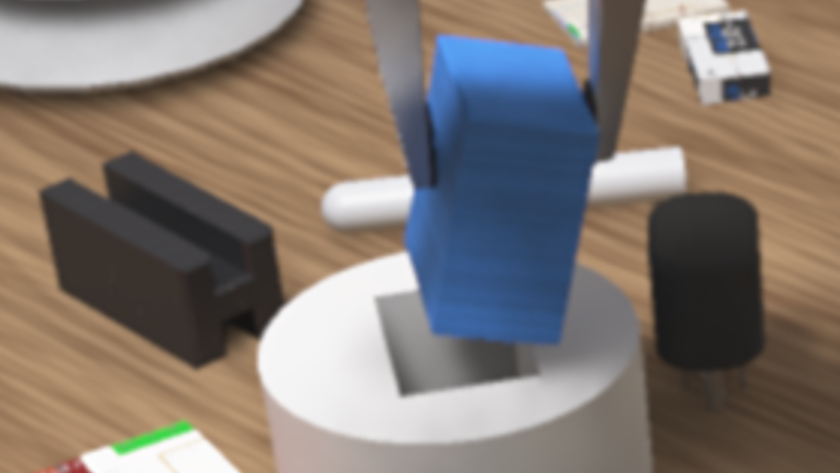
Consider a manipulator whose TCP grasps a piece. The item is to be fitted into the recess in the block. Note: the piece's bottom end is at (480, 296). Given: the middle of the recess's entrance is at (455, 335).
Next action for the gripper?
Tilt the piece's upper end 15 deg to the left and 3 deg nearer to the camera, pivoting on its leading end. Shift the piece 6 mm to the left and 3 mm further from the camera. Then push it straight in.
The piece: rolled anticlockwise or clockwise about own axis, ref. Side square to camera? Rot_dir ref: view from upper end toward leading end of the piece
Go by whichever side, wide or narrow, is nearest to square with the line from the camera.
Anticlockwise
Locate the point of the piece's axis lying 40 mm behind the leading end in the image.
(511, 119)
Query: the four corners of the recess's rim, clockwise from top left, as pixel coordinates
(372, 295), (507, 275), (540, 375), (399, 397)
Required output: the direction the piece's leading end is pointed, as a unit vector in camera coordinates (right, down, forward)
[-0.23, 0.81, 0.53]
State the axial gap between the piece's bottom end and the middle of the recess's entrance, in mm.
11 mm
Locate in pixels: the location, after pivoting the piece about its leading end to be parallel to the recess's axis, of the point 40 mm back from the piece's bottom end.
(458, 122)
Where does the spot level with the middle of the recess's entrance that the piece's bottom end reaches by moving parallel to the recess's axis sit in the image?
(485, 339)
